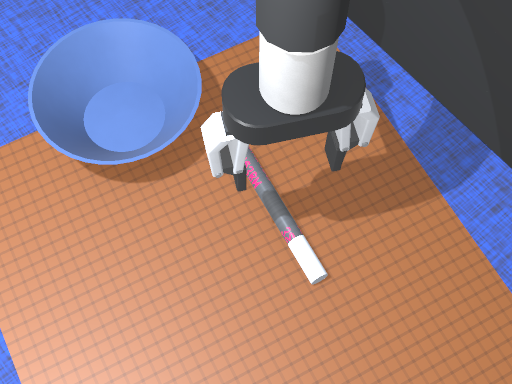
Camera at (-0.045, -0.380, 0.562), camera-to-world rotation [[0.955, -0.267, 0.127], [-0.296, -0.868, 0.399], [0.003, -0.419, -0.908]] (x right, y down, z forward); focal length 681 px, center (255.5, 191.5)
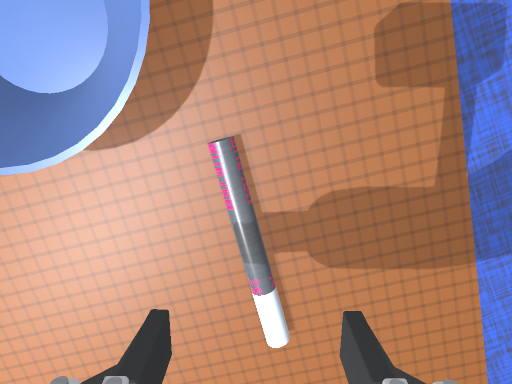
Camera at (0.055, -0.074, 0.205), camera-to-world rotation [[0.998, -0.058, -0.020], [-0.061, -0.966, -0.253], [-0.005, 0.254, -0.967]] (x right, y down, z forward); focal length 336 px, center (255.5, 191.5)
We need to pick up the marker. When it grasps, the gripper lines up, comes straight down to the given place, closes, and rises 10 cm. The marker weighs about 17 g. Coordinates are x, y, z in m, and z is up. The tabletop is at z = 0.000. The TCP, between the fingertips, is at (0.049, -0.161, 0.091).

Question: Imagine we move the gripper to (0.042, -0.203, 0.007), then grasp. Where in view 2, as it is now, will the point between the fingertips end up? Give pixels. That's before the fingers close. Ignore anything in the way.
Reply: (249, 303)

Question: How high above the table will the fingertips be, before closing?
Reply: 0.007 m

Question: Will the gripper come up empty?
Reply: No.
